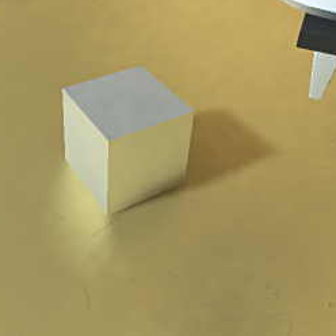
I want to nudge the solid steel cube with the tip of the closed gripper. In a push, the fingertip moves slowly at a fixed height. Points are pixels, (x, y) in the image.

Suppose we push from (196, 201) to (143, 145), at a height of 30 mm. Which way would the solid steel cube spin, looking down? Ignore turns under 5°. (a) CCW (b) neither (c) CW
b
